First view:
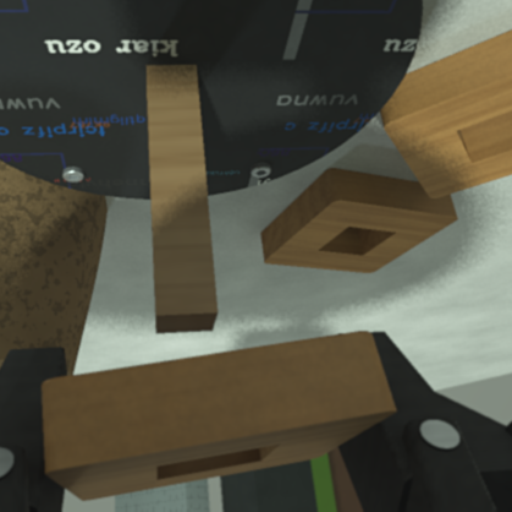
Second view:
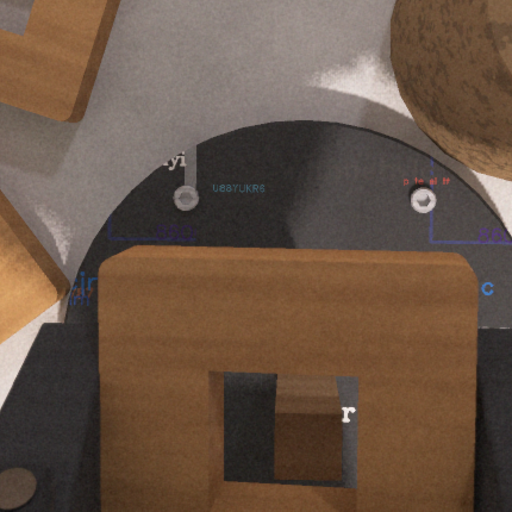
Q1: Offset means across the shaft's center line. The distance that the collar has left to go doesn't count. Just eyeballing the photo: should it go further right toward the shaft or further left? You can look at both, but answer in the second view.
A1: It should go further right.
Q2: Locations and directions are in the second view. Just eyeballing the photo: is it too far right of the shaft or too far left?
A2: It's too far left.
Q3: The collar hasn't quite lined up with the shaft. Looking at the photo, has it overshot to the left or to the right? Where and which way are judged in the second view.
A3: It has overshot to the left.
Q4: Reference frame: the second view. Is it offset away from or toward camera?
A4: Toward
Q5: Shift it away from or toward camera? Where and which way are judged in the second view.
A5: Away
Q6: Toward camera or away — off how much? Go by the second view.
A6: 7 mm toward the camera.
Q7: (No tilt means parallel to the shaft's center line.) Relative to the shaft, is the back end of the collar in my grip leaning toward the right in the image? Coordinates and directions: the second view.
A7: No
